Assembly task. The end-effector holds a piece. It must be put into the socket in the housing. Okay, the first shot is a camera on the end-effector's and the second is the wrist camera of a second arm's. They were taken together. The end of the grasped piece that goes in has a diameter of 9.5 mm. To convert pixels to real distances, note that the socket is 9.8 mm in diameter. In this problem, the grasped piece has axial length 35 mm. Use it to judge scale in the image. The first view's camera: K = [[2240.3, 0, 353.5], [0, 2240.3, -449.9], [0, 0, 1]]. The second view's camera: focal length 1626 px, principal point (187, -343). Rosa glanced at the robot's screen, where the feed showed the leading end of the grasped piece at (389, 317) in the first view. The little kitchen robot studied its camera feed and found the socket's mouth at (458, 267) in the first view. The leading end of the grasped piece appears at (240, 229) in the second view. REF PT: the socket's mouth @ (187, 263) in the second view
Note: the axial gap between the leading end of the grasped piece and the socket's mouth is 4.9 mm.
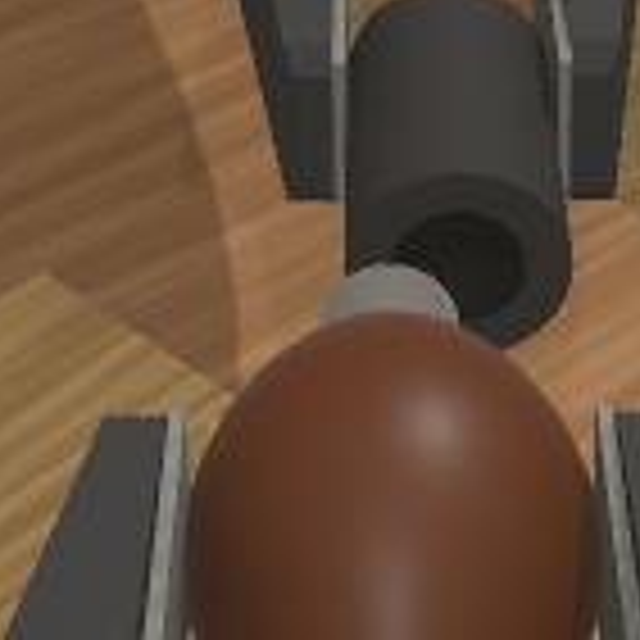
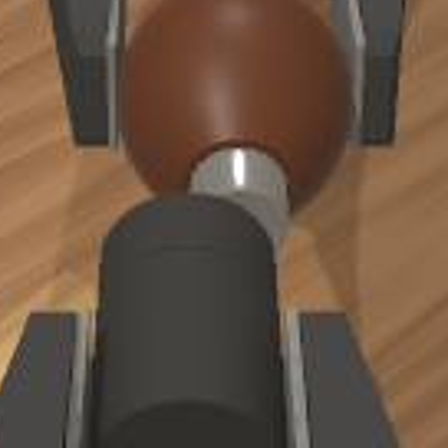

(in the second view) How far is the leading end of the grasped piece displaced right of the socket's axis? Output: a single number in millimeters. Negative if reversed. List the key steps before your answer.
Tip at (240, 229), socket at (187, 263)
Gap along the axis ≈ 4.9 mm
Pushed straight in, it lands at (241, 265)
Its miss has a component of 54.0 px right
Scale that way ≈ 10.78 px/mm
Offset = 54.0 / 10.78 = 5.0 mm
Answer: 5.0

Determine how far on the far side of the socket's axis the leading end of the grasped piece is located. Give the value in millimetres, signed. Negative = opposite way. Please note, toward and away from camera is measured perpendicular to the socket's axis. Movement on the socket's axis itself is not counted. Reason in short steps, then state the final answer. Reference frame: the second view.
The second view: tip at (240, 229), socket at (187, 263)
The first view: tip at (389, 317), socket at (458, 267)
Let g be the gap along the axis, d the offset away from the second view's camera, and s the offset to the right in the second view
s ≈ 5.0 mm
In the second view it looks 3.1 mm out along the axis: 0.66 g - 0.75 d + 0.02 s = 3.1
In the first view it looks 3.1 mm out along the axis: 0.64 g + 0.77 d - 0.05 s = 3.1
Solving: g = 4.9 mm, d = 0.3 mm
Answer: 0.3

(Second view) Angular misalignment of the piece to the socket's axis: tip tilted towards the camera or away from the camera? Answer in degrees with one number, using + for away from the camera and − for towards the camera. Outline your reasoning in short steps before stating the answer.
Tip at (240, 229)
30 mm back along its center line: (232, 47)
If it were straight, that would be at (232, 47)
The difference has a component of 0.0 px away from the camera
At about 7.52 px/mm, that's 0.0 / 7.52 = 0.0 mm
Its back end leans asin(0.0 / 30) = 0° that way
Answer: 0

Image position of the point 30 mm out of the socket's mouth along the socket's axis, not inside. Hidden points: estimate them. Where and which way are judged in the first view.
(478, 608)

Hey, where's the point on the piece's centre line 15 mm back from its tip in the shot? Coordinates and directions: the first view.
(391, 481)

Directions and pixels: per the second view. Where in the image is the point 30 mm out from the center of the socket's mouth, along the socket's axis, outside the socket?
(187, 71)

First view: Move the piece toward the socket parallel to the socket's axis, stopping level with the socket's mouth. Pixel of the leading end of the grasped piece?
(388, 270)
